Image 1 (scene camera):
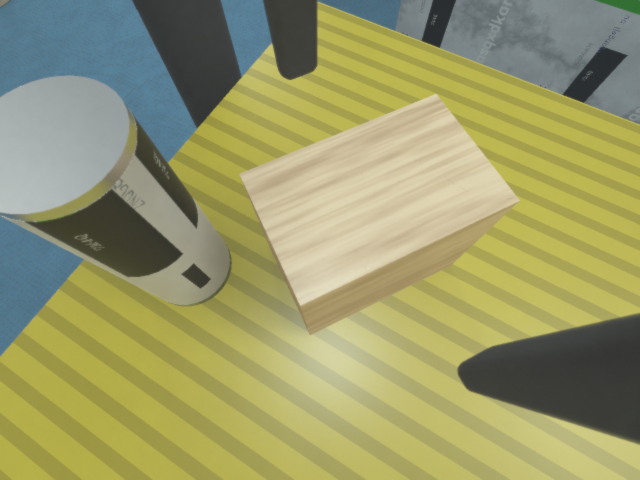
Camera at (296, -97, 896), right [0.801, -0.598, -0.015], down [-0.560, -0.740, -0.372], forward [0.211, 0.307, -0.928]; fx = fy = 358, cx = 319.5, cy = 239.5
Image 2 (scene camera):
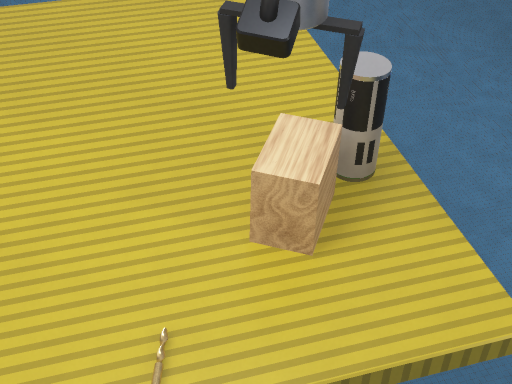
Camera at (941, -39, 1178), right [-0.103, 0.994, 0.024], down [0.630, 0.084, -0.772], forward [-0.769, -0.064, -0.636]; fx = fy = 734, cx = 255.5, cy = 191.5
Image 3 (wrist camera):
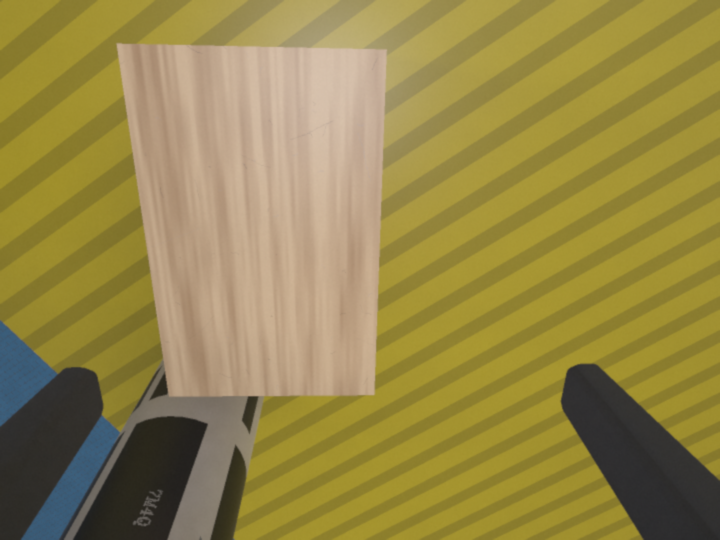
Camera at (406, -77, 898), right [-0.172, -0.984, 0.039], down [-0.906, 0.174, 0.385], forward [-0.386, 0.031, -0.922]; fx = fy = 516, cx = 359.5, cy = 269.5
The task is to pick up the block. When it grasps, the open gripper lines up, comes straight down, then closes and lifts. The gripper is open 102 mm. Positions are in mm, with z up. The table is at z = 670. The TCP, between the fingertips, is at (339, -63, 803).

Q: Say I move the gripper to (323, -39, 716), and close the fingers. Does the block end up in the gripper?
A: Yes

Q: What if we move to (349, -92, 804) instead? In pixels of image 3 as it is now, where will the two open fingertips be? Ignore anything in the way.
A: (214, 332) and (698, 329)

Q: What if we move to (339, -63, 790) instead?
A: (122, 359) and (543, 356)

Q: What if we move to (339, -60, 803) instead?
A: (87, 393) and (550, 388)

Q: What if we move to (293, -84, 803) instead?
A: (249, 526) and (647, 518)

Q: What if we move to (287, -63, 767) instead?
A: (207, 455) and (522, 451)

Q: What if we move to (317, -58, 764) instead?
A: (165, 377) and (498, 374)

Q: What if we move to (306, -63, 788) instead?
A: (169, 459) and (544, 453)

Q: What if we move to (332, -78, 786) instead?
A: (196, 364) and (595, 361)
